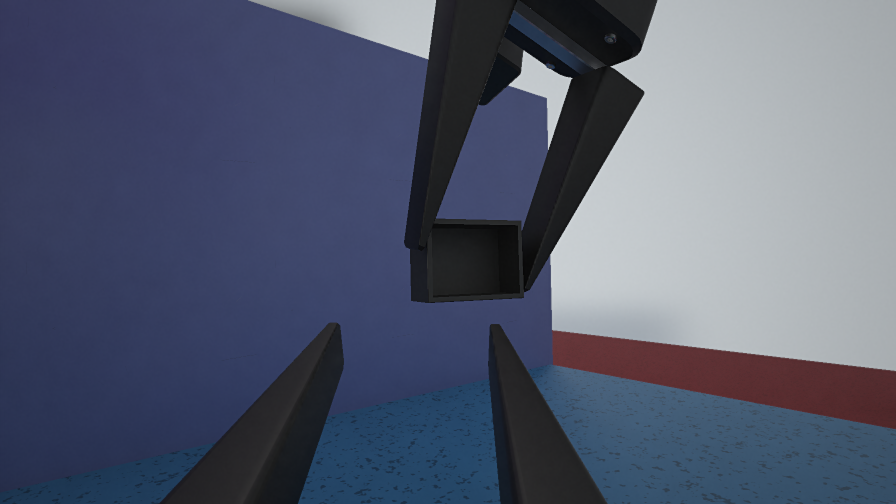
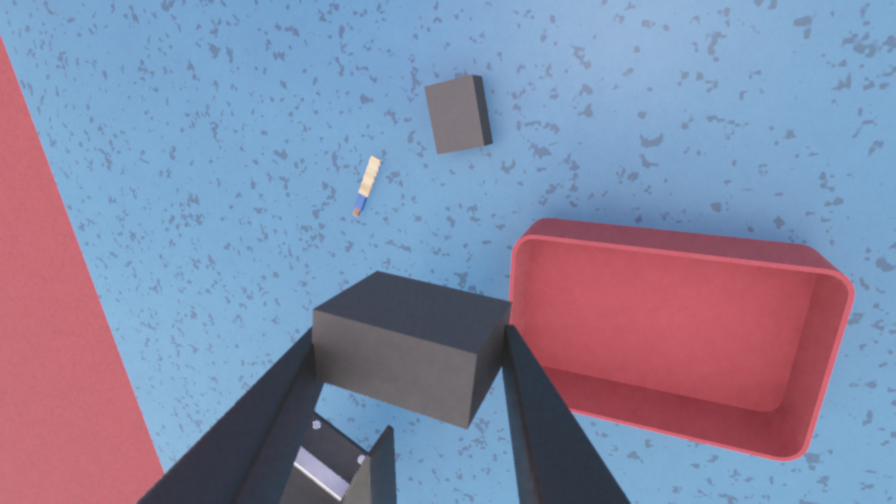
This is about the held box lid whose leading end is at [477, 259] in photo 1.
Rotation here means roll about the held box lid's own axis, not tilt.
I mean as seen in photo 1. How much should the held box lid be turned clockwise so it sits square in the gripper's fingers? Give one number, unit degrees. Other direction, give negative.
20
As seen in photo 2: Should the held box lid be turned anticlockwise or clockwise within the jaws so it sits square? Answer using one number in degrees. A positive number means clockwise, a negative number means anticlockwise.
-20
